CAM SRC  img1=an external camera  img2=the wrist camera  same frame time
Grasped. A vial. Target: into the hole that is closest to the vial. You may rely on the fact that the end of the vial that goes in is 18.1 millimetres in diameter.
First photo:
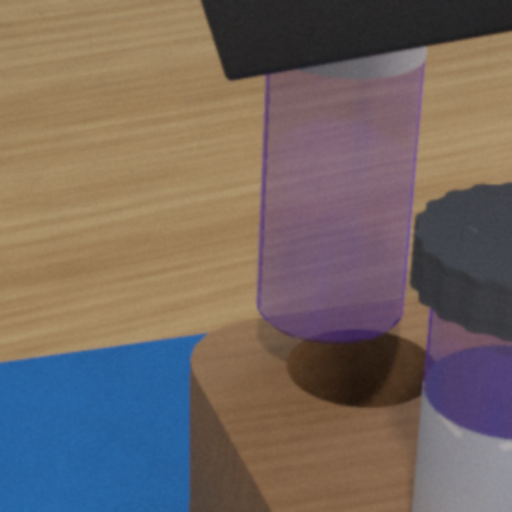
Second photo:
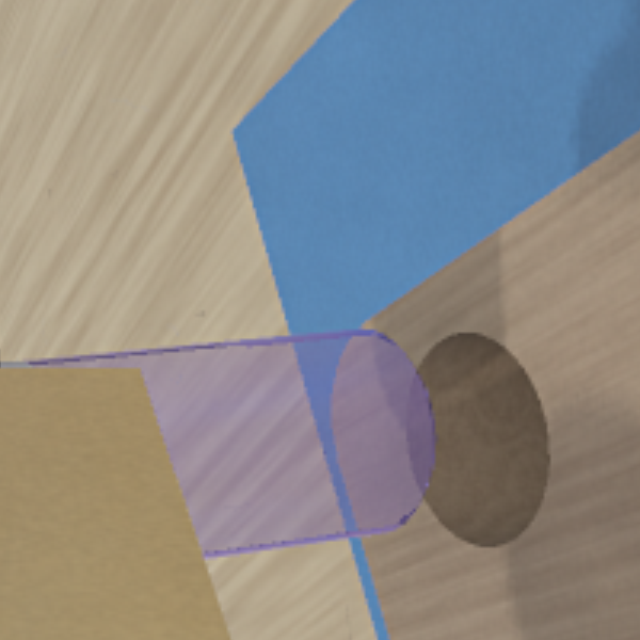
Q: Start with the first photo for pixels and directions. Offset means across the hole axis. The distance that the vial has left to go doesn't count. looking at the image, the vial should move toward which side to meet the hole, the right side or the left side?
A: the right side
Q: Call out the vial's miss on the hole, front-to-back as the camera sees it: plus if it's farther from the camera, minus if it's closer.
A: +1.4 mm
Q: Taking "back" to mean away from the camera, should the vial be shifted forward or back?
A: forward
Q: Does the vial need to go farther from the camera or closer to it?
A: Closer to the camera, by 1.4 mm.
